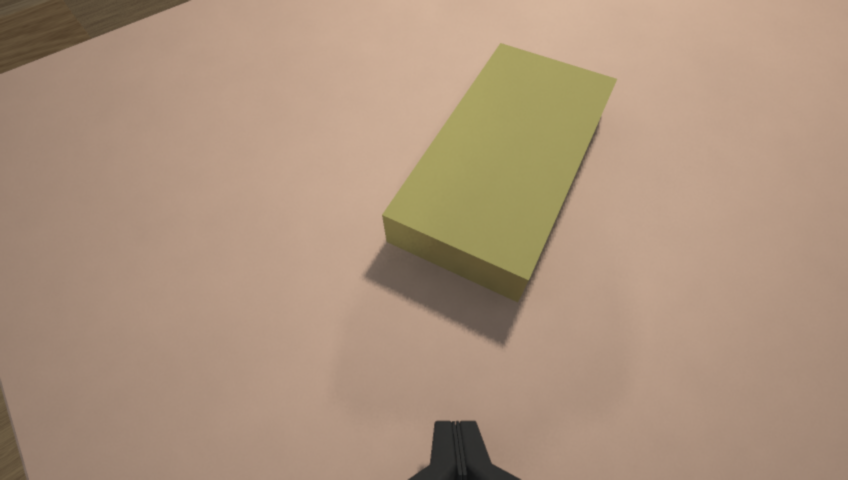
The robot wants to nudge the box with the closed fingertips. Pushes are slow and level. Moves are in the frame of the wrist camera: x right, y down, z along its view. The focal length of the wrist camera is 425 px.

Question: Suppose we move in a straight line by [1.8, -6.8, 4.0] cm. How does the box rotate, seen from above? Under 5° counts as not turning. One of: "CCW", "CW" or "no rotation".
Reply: no rotation

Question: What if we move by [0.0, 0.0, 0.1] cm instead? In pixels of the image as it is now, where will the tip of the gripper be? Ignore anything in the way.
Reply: [455, 442]

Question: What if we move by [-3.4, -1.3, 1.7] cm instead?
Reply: [367, 389]

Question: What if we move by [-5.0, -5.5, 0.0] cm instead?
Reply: [316, 291]
